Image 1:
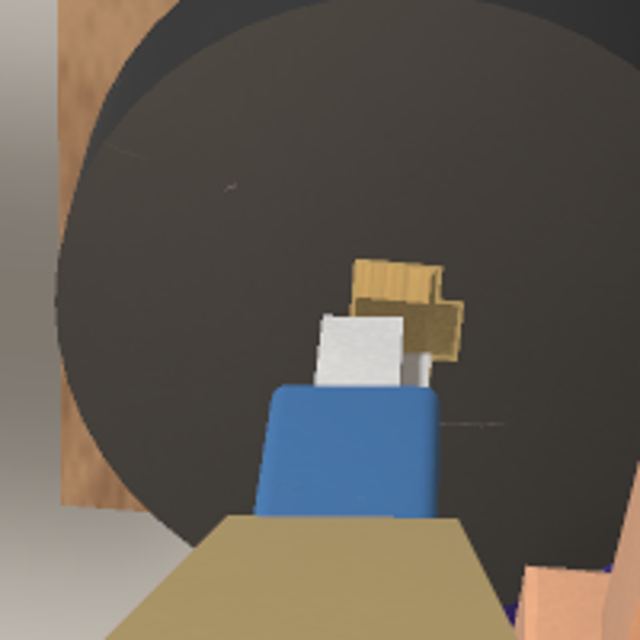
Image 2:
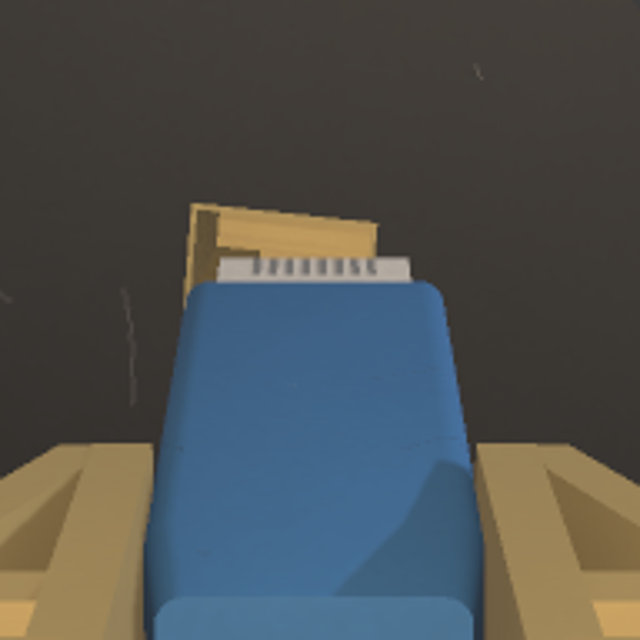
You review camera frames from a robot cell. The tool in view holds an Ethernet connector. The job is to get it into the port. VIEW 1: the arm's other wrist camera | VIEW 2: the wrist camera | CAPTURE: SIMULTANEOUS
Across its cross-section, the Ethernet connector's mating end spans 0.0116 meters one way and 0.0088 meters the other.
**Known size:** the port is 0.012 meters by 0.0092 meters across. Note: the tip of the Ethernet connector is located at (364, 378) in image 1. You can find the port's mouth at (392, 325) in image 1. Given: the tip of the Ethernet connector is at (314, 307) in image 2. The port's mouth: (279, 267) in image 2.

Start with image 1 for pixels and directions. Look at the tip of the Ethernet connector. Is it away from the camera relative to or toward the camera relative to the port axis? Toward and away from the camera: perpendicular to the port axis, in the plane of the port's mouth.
toward
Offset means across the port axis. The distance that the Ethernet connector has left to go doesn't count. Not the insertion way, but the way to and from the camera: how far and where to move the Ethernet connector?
4 mm farther from the camera
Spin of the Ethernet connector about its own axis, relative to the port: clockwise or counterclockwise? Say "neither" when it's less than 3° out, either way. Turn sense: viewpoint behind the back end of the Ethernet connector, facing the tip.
counterclockwise
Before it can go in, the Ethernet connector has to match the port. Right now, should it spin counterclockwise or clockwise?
clockwise
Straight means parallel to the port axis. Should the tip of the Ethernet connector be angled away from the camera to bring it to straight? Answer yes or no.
no
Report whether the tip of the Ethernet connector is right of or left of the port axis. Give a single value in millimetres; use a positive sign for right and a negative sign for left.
-2
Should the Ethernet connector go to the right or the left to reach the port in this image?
The right
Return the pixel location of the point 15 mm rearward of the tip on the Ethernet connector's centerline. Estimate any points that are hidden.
(356, 465)
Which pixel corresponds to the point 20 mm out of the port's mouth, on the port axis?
(386, 448)
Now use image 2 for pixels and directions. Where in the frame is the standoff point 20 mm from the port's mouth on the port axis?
(246, 361)
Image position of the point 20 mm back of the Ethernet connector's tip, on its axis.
(314, 419)
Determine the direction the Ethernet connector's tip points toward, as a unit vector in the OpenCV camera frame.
[0.00, -0.23, 0.97]
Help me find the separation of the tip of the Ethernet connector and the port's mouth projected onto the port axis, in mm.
15
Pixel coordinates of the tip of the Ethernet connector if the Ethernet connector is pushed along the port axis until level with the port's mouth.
(333, 240)
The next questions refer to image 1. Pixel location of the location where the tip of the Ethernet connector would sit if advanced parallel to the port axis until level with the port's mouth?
(370, 288)
